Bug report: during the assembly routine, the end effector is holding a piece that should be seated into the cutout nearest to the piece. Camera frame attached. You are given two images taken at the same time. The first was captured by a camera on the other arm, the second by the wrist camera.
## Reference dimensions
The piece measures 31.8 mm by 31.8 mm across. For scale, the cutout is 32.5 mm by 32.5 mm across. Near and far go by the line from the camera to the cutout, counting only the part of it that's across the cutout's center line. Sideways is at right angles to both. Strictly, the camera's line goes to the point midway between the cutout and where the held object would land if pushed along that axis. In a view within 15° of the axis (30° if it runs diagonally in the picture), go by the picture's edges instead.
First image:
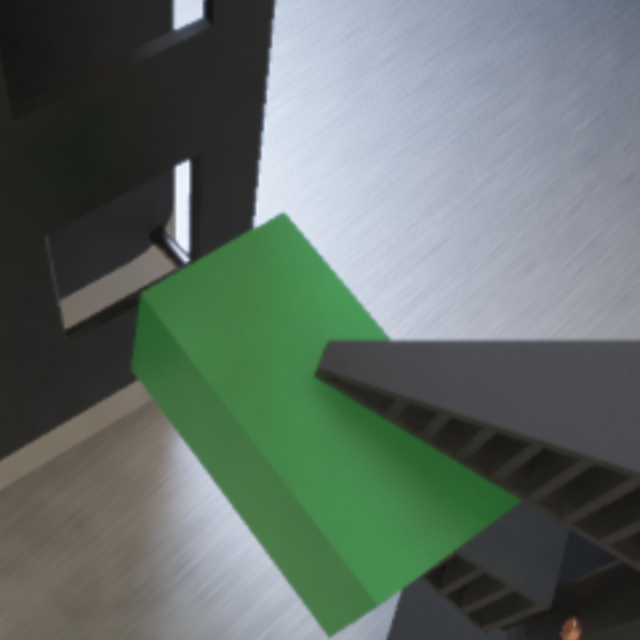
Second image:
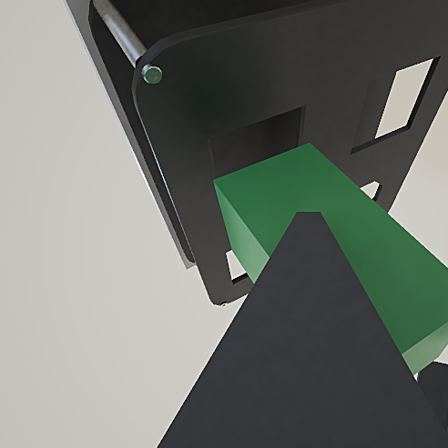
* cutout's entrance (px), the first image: (129, 255)
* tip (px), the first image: (203, 294)
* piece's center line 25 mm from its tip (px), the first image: (281, 394)
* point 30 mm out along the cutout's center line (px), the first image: (219, 358)
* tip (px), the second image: (268, 200)
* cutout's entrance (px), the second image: (260, 161)
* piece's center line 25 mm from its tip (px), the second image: (311, 250)
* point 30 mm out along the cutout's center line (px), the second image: (307, 223)
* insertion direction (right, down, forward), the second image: [-0.55, -0.75, 0.37]
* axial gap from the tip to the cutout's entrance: 16.3 mm
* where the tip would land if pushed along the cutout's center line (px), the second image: (244, 167)
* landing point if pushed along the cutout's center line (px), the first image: (156, 241)
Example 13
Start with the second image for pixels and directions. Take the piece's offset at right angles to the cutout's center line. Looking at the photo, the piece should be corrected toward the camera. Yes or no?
No
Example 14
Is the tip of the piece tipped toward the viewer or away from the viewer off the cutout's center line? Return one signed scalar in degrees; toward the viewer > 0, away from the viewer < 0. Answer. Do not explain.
-10
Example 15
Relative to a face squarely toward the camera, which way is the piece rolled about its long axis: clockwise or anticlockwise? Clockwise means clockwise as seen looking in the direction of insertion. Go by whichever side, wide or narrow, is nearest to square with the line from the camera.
clockwise
